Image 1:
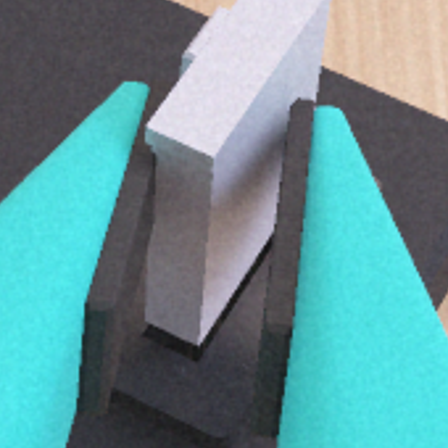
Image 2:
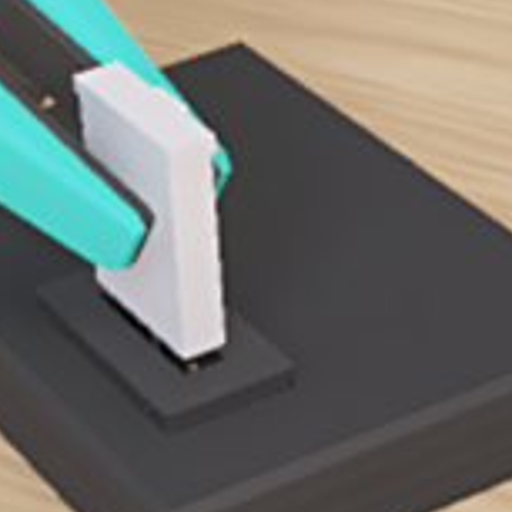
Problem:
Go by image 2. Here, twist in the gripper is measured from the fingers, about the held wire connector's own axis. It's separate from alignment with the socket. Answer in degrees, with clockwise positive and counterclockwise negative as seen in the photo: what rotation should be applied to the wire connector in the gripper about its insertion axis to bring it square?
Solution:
-21°
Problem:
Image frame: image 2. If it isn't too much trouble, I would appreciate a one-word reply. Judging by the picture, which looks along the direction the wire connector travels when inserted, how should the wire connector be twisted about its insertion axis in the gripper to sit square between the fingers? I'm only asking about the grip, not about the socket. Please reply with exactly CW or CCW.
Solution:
CCW
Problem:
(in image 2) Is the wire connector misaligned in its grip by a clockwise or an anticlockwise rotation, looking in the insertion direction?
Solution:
Clockwise
